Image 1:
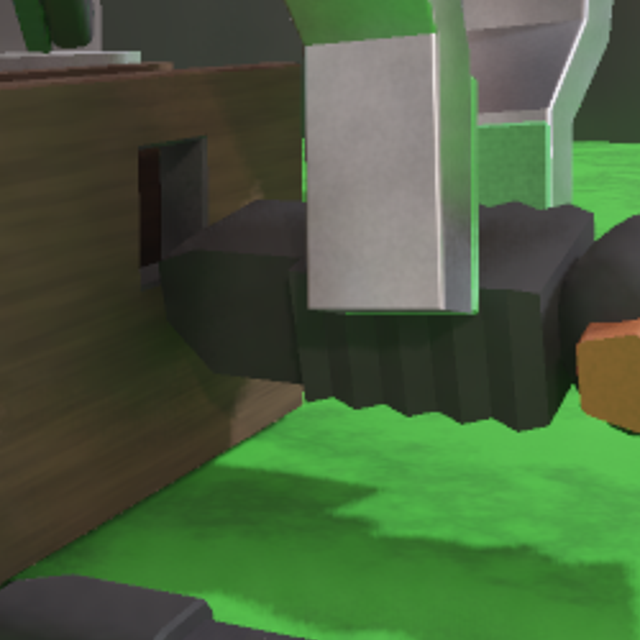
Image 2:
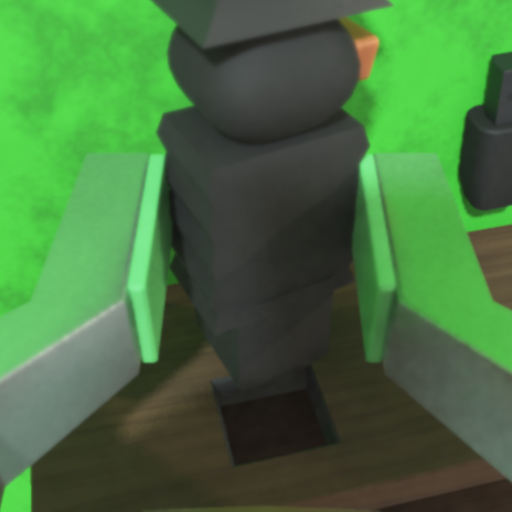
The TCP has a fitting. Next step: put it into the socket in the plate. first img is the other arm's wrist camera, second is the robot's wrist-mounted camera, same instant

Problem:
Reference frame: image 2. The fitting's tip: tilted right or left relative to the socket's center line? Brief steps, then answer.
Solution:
Tip at (260, 369)
50 mm back along its center line: (261, 146)
If it were straight, that would be at (253, 147)
The difference has a component of 8.9 px right
At about 6.75 px/mm, that's 8.9 / 6.75 = 1.3 mm
Its tail end leans asin(1.3 / 50) = 1° that way, so its tip points left
So: Left

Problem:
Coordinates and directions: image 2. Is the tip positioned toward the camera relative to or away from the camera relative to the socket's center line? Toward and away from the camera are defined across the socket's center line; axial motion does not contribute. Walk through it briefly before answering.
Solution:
Image 2: tip at (260, 369), socket at (273, 410)
Image 1: tip at (178, 278), socket at (175, 210)
Let g be the gap along the axis, d the offset away from image 2's camera, and s the offset to the right in image 2
s ≈ -2.2 mm
In image 2 it looks 7.6 mm out along the axis: 0.61 g + 0.79 d + 0.01 s = 7.6
In image 1 it looks 1.0 mm out along the axis: 0.87 g - 0.03 d - 0.49 s = 1.0
Solving: g = 0.2 mm, d = 9.5 mm
So: Away

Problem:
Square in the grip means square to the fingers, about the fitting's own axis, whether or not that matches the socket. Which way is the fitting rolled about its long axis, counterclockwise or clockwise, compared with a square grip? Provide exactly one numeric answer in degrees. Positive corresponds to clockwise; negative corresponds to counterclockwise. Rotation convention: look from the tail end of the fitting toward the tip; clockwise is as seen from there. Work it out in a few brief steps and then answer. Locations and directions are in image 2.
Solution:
Across its tip, its midline runs from (239, 378) to (280, 361)
Square in the fingers, that would run from (237, 369) to (283, 369)
So it's rolled about 28° counterclockwise
So: -28

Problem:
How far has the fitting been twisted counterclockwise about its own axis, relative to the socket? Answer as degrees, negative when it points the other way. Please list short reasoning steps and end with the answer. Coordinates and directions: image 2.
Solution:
Across its tip, its midline runs from (239, 378) to (280, 361)
Matched to the socket, that would run from (237, 373) to (282, 365)
So it's rolled about 15° counterclockwise
So: 15
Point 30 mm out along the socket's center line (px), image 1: (379, 222)
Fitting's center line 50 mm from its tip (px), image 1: (534, 311)
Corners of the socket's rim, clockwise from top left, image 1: (140, 150), (205, 139), (207, 265), (142, 286)
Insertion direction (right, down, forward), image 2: [0.02, 0.78, 0.63]
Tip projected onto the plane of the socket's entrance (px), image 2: (260, 370)
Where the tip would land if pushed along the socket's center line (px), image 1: (176, 278)

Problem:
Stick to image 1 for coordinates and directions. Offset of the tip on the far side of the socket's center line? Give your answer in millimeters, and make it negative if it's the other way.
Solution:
1.8

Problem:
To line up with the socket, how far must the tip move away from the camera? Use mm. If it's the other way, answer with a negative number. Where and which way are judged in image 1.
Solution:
-1.8
